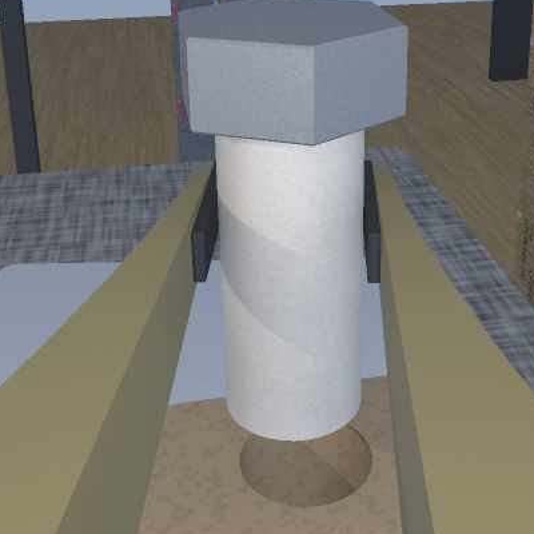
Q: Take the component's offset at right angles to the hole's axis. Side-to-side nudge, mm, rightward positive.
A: 2.4 mm
